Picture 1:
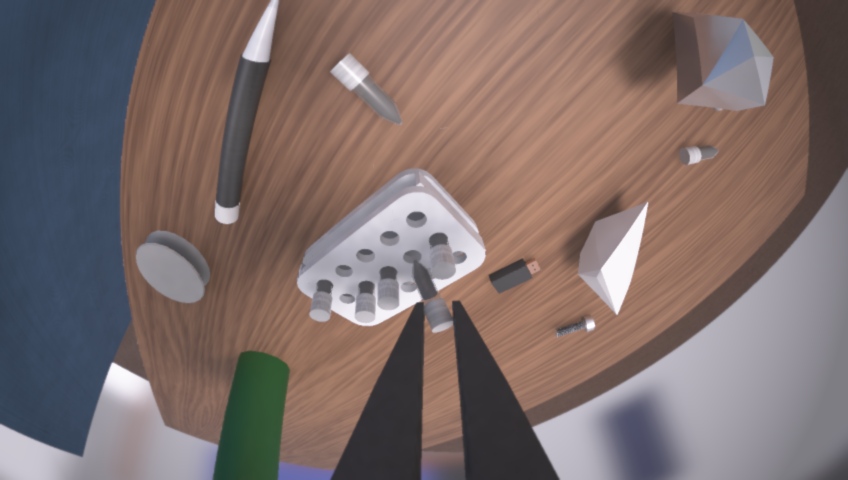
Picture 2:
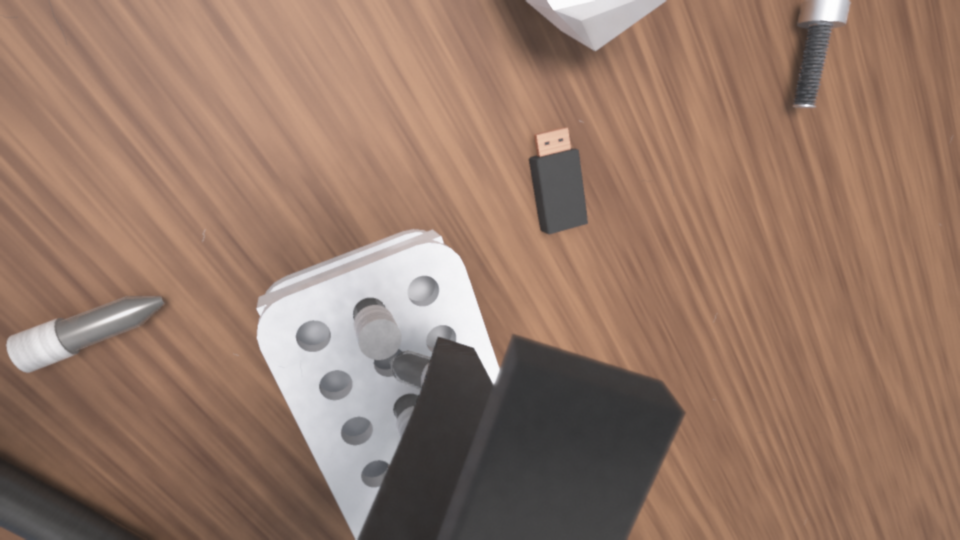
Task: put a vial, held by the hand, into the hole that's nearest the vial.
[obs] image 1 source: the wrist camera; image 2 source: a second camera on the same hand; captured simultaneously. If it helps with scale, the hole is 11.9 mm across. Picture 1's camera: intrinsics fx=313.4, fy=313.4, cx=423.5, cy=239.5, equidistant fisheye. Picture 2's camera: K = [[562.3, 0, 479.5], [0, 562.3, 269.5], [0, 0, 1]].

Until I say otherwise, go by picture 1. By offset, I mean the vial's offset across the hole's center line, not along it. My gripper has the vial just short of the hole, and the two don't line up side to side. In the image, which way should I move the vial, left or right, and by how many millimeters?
Left, 1.3 mm
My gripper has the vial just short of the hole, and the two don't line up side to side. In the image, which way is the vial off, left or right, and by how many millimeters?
Right, 1.3 mm
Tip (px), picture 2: (393, 362)
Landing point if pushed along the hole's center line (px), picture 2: (391, 359)
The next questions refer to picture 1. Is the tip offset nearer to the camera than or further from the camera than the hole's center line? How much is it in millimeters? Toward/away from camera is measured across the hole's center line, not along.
Further, 0.4 mm
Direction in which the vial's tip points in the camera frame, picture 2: [-0.59, -0.03, 0.81]
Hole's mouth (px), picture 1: (412, 256)
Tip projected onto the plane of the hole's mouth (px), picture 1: (414, 257)
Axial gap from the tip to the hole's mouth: 2.8 mm
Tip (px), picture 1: (414, 260)
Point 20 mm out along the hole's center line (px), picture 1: (414, 280)
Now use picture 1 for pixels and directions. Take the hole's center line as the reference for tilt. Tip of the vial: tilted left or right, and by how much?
Left by 16°
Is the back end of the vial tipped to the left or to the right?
right
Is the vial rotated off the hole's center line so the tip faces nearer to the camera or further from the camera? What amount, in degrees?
Nearer, 14°
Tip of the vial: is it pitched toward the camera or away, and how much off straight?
Toward, 14°
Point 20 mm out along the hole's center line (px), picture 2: (399, 385)
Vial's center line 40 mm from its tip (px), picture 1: (438, 316)
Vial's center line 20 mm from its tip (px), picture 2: (420, 371)
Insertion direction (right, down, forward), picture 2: [-0.31, -0.25, 0.92]
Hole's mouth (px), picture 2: (389, 362)
